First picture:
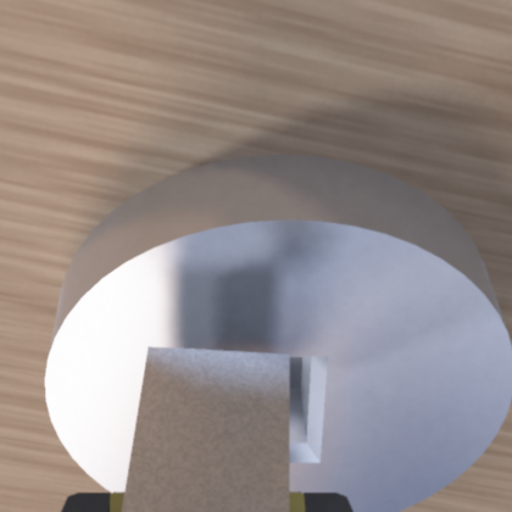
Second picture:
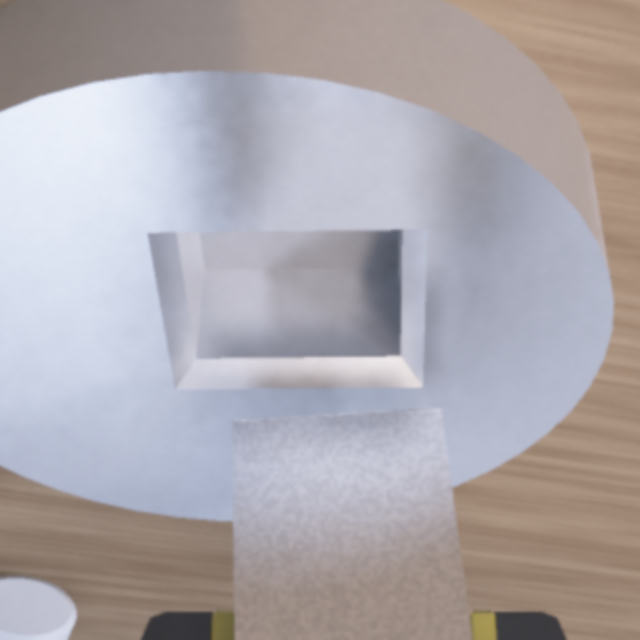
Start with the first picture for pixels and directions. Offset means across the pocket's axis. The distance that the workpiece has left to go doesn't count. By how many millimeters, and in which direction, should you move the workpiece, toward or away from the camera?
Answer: 11.8 mm away from the camera

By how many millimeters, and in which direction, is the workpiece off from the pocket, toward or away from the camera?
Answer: 11.8 mm toward the camera

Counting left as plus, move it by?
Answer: -3.2 mm

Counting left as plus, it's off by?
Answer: 3.2 mm

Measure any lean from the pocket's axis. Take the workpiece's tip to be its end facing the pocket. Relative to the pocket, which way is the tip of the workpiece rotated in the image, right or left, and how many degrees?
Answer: Right, 4 degrees

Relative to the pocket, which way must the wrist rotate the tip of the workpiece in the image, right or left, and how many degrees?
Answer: Left, 4 degrees

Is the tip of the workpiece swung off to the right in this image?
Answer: Yes.
